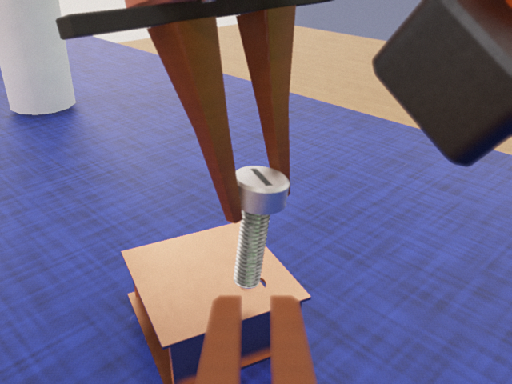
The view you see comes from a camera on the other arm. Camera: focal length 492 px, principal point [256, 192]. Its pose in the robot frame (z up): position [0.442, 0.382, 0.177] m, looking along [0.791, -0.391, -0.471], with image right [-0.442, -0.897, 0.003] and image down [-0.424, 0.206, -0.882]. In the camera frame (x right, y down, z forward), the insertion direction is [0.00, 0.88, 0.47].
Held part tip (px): [246, 280]
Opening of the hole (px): [252, 284]
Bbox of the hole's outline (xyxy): [239, 275, 266, 292]
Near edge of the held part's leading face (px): [246, 289]
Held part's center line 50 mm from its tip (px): [260, 178]
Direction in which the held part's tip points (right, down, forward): [-0.12, 0.89, 0.45]
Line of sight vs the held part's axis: 53°
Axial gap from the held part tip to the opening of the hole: 12.2 mm
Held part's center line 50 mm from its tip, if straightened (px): [245, 178]
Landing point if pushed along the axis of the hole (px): [246, 302]
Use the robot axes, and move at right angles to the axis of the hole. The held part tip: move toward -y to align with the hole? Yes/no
Yes
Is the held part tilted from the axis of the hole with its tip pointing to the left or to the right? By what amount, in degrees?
Left, 7°
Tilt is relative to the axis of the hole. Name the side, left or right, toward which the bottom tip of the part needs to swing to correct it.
right
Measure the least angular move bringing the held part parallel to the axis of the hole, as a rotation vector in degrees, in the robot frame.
[-7, 2, 0]
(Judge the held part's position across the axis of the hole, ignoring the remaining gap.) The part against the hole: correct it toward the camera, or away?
away
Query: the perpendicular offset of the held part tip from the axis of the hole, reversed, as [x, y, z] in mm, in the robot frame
[10.6, -8.1, 0.0]
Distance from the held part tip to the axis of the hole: 13.3 mm
